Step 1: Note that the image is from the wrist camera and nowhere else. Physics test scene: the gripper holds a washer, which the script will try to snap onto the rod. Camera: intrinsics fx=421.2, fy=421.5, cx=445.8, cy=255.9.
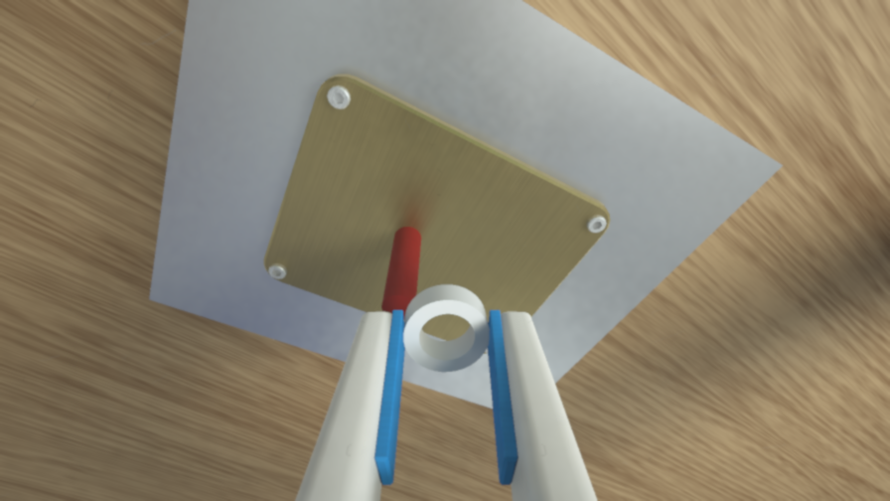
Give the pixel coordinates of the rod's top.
(398, 307)
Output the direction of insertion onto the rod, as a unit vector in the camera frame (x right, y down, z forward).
[0.00, -0.59, 0.81]
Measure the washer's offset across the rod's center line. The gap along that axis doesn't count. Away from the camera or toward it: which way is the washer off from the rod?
toward
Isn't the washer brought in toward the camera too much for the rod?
Yes
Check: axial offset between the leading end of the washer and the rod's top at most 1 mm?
no
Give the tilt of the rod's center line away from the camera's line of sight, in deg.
43
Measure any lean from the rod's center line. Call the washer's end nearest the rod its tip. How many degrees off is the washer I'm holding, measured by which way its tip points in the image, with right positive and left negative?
-2°
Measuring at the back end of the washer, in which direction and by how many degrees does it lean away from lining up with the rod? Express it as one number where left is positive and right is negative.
-2°
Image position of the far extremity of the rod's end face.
(398, 320)
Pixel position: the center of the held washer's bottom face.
(445, 319)
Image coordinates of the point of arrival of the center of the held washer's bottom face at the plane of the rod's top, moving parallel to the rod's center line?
(445, 285)
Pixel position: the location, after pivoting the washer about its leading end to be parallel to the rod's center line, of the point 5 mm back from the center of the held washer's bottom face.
(445, 336)
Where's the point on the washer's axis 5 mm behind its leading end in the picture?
(446, 332)
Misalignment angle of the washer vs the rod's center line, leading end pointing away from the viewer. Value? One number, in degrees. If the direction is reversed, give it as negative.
11
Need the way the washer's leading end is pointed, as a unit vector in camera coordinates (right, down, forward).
[-0.05, -0.42, 0.91]
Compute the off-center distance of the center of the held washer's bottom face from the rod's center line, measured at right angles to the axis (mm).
14
